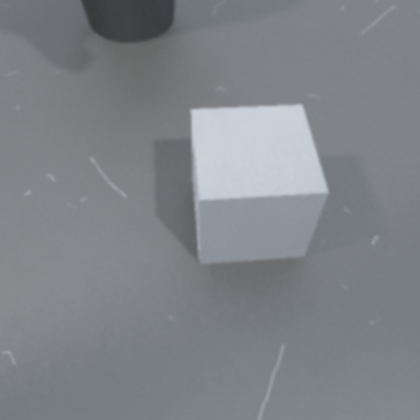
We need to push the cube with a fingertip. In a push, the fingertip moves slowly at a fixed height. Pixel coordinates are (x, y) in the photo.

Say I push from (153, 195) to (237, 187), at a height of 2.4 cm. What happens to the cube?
It slides along with almost no turn.
